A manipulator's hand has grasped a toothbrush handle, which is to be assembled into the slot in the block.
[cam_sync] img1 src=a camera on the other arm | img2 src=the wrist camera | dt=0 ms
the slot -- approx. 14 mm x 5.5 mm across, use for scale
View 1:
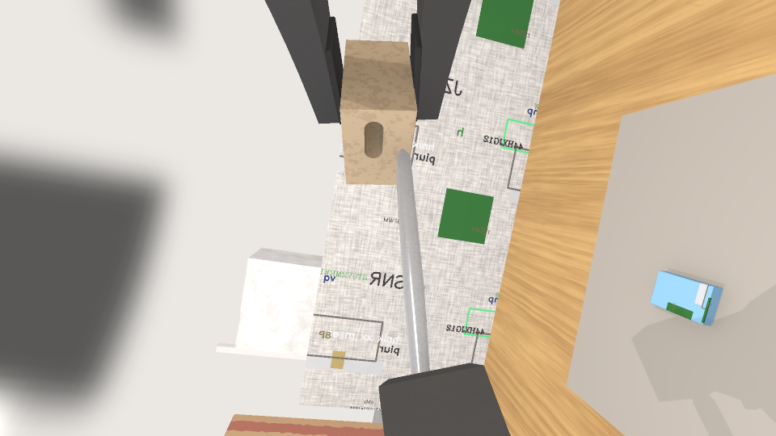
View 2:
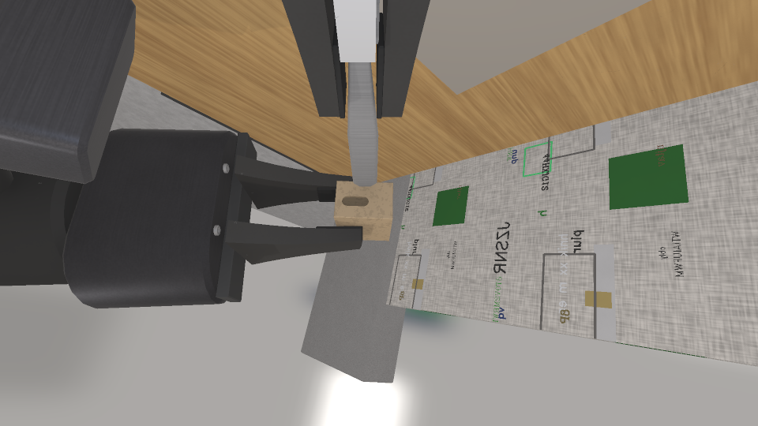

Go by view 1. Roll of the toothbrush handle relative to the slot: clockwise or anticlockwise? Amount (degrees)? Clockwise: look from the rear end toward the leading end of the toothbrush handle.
anticlockwise, 3°
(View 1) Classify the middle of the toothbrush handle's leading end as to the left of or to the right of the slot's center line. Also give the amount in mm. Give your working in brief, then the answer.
Leading end at x=402, y=158, slot at x=373, y=141
Gap along the axis ≈ 2.2 mm
Pushed straight in, it lands at x=402, y=153
Its miss has a component of 27.7 px to the right
Scale that way ≈ 3.28 px/mm
Offset = 27.7 / 3.28 = 8.4 mm
Answer: right, 8.4 mm
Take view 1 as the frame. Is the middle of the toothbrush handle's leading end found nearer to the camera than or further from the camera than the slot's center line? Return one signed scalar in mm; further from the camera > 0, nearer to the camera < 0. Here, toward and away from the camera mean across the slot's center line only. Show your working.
View 1: leading end at x=402, y=158, slot at x=373, y=141
View 2: leading end at x=365, y=184, slot at x=355, y=201
Let g be the gap along the axis, d the offset away from view 1's camera, and s the offset to the right in view 1
s ≈ 8.4 mm
In view 1 it looks 5.3 mm out along the axis: 0.66 g + 0.75 d - 0.05 s = 5.3
In view 2 it looks 6.3 mm across the axis (right is positive): 1.0 d + 0.08 s = 6.3
Solving: g = 2.3 mm, d = 5.6 mm
Answer: +5.6
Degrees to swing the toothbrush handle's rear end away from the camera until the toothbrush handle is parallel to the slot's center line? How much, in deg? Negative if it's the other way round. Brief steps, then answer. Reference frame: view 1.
If it were straight, the toothbrush handle would be seen about 44° from end-on
It's seen about 44° from end-on
Its rear end leans 44 - 44 = 0°
Answer: 0
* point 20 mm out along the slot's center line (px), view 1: x=374, y=192
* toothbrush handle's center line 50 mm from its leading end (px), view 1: x=415, y=319
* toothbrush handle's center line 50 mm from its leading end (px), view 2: x=362, y=124
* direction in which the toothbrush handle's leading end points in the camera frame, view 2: [-0.02, 0.38, 0.93]
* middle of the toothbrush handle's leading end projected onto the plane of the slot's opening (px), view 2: x=365, y=186
